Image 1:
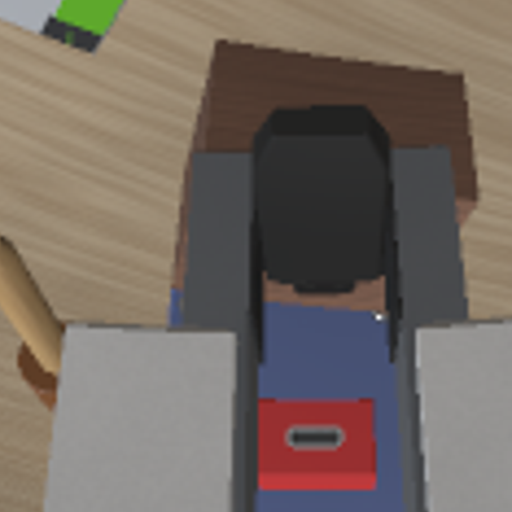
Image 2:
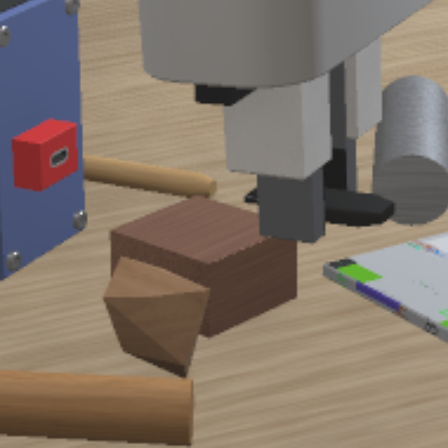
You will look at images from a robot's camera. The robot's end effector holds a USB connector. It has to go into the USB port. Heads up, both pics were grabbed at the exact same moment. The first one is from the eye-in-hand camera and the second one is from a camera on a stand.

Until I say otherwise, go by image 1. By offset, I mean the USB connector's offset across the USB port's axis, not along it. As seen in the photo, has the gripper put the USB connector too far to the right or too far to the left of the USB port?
It has put it too far to the right.
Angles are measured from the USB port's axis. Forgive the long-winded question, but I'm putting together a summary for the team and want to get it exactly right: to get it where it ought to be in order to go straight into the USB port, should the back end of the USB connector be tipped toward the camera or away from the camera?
Away
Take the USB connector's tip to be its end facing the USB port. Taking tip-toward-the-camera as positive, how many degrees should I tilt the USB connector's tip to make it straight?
3 degrees
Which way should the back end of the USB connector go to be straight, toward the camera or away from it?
Away from the camera, by 3°.
